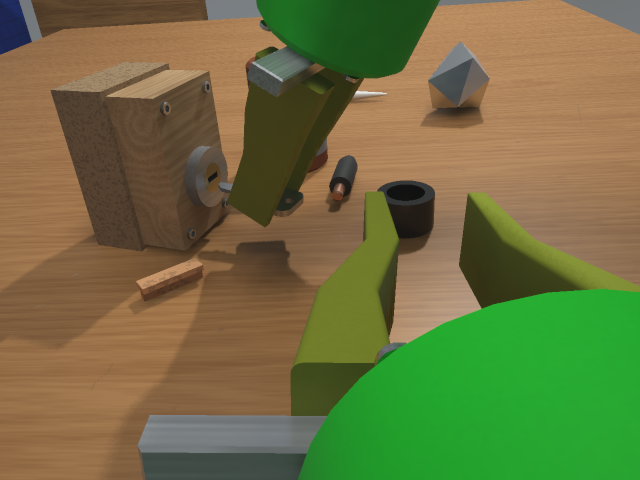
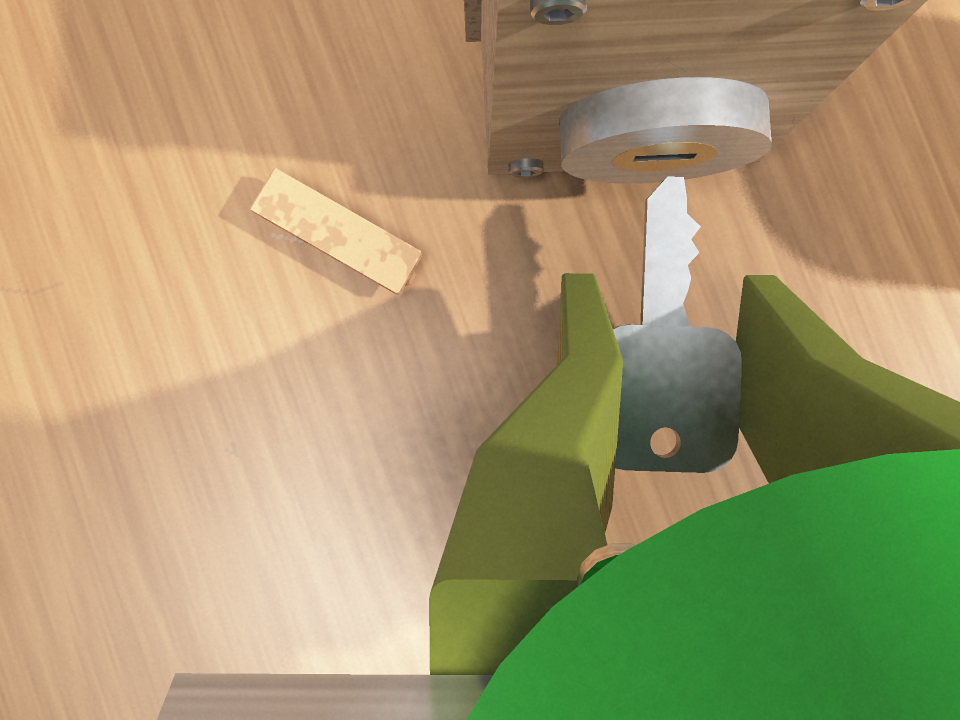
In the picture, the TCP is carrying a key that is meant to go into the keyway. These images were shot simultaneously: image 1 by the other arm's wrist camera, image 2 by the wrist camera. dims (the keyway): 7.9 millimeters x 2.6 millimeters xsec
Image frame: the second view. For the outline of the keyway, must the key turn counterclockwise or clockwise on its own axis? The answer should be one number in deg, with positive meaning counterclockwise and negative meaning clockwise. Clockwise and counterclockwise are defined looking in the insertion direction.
0
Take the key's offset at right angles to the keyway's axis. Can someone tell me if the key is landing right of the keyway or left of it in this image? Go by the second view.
It's landing right of it.
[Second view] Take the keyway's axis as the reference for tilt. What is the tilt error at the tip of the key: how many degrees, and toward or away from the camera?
6° toward the camera
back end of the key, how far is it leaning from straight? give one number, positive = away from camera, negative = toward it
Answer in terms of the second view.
+6°
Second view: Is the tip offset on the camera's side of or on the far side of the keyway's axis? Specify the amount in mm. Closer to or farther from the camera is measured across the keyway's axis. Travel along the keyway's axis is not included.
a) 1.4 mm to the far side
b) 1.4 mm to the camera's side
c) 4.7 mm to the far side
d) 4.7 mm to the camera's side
c
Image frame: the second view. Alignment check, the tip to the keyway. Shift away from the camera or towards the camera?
towards
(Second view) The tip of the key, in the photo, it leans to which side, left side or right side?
right
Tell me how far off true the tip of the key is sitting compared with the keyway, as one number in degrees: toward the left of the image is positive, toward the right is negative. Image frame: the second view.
-6°
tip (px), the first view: [219, 184]
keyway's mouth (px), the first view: [212, 177]
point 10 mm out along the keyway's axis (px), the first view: [232, 179]
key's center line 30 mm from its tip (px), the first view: [278, 200]
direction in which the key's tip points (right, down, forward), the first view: [-0.90, -0.26, 0.34]
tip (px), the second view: [674, 177]
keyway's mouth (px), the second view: [664, 157]
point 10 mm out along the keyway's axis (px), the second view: [669, 234]
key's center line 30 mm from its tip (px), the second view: [664, 404]
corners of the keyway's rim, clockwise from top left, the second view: [635, 155], [697, 152], [693, 158], [632, 161]
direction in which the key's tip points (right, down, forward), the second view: [0.03, -1.00, -0.04]
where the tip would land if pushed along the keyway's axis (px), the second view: [673, 165]
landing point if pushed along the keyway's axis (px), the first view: [216, 184]
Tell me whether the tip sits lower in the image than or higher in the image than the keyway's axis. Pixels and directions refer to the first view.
lower
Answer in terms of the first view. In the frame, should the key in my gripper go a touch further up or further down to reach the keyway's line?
up
